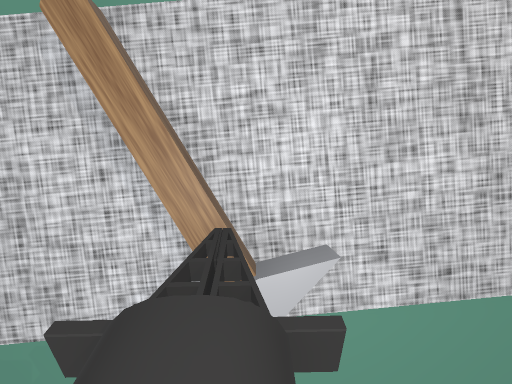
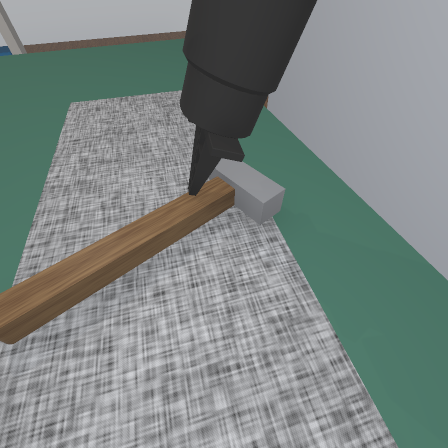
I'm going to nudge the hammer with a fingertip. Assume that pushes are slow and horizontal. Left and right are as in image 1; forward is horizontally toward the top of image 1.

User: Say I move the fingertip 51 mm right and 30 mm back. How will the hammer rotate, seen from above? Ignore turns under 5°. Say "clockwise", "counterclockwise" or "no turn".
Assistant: clockwise

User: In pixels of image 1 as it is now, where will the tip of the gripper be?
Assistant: (301, 277)

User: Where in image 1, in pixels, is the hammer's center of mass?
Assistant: (236, 285)

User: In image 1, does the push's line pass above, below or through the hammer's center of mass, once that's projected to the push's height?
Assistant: Above it

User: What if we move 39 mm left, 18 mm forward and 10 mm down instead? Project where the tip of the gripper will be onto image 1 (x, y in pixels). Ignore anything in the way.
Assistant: (167, 203)

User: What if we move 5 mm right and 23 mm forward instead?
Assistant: (230, 196)
